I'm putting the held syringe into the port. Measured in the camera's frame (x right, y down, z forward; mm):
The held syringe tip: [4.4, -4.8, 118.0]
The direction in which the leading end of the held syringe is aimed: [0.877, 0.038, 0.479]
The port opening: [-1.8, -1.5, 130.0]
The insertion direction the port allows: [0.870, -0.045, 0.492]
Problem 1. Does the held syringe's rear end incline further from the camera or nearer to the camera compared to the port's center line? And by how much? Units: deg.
further, 1°
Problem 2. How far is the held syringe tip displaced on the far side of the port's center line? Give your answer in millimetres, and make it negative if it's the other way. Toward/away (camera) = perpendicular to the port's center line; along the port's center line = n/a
-13.4
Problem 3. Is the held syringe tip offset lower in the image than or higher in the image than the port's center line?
higher
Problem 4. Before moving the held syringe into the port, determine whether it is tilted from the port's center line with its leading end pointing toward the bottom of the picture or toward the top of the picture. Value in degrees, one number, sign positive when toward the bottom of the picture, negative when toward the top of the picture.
5
